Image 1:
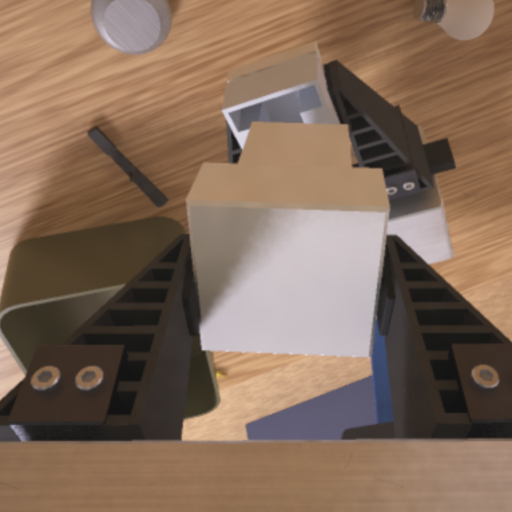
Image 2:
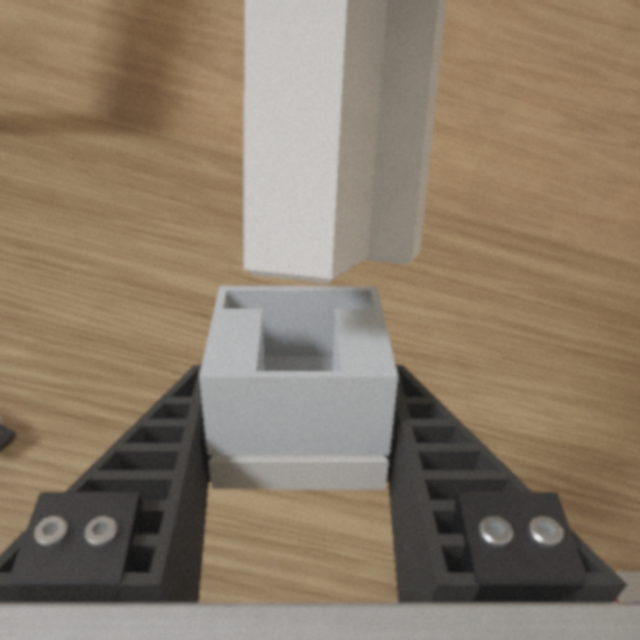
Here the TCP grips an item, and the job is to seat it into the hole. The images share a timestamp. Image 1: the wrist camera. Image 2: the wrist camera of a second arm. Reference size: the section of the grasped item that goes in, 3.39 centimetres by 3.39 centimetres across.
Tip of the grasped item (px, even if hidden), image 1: [299, 166]
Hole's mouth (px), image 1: [286, 135]
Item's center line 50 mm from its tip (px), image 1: [292, 235]
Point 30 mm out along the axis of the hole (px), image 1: [285, 185]
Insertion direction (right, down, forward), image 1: [-0.01, -0.72, 0.69]
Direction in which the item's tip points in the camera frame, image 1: [0.04, -0.54, 0.84]
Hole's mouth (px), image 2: [298, 326]
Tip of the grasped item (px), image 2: [317, 264]
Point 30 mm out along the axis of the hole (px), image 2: [298, 187]
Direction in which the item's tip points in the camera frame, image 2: [-0.04, 0.93, 0.37]
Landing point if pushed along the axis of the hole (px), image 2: [316, 335]
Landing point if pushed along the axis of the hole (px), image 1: [298, 140]
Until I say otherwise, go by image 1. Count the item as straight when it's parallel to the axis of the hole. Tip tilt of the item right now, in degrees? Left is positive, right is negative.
-3°
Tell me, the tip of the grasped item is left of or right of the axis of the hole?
Right
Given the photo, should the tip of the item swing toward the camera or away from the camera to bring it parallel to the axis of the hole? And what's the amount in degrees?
Toward, 14 degrees
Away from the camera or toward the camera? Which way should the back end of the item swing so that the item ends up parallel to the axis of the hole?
Away
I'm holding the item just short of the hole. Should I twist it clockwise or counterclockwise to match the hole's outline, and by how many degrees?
Counterclockwise, 20 degrees.
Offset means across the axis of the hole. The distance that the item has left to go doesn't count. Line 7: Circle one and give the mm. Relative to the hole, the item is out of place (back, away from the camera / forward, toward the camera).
Back, away from the camera, 2.1 mm
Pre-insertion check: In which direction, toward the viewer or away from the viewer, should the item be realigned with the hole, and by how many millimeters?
Toward the viewer, 2.1 mm
